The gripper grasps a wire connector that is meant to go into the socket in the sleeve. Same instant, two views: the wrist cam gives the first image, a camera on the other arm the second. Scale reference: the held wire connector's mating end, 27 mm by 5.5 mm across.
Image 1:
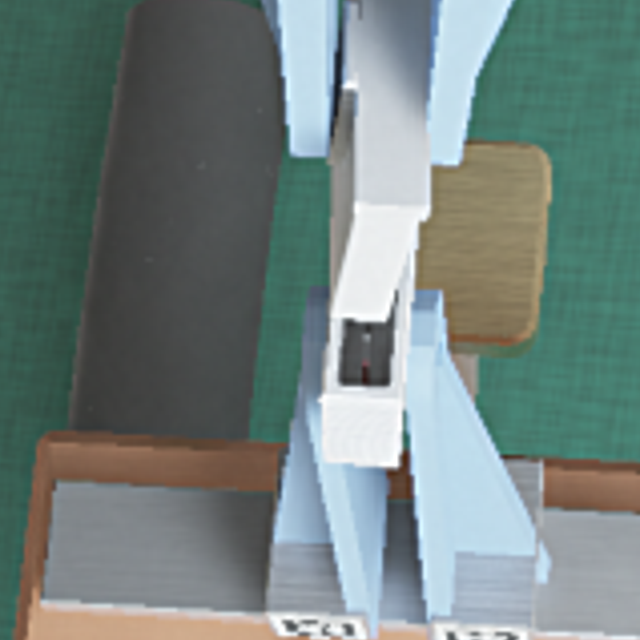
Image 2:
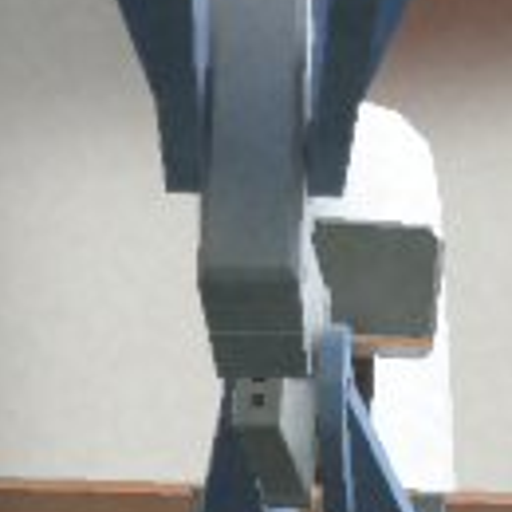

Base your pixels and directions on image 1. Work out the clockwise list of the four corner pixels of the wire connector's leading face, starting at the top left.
[334, 57], [390, 61], [386, 321], [328, 318]
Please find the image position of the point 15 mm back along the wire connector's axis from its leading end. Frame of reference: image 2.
[284, 362]
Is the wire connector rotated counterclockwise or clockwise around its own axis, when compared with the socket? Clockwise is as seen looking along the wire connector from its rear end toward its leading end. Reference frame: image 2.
Counterclockwise
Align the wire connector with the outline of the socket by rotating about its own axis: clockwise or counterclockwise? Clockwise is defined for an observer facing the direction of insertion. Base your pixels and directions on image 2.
Clockwise
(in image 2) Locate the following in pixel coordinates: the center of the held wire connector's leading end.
[265, 310]
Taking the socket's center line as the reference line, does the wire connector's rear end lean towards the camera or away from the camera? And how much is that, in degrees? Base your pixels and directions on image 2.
2 degrees towards
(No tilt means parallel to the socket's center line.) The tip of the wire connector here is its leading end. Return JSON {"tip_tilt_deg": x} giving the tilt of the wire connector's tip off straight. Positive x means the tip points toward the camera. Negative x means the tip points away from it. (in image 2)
{"tip_tilt_deg": -2}
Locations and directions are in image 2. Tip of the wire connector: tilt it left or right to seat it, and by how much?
Right by 6°
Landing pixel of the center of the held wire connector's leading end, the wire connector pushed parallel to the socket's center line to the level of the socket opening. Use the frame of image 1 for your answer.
[359, 277]
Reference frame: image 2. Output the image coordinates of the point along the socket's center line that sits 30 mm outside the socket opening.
[280, 349]
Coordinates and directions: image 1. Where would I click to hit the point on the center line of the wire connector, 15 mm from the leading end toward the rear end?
[378, 112]
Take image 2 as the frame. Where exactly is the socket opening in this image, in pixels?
[267, 234]
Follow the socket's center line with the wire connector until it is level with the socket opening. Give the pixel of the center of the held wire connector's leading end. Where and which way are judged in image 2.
[253, 221]
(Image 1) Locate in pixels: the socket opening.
[373, 266]
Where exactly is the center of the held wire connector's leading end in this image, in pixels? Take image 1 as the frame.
[360, 187]
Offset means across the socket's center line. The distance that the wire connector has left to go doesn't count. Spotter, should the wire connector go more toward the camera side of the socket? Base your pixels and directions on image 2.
Yes
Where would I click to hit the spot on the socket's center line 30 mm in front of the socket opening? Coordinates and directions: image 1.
[377, 137]
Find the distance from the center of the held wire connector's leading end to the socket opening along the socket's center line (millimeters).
22
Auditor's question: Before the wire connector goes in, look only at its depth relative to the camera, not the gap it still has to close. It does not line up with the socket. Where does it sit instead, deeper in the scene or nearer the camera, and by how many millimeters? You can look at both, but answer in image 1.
Nearer the camera, 1 mm
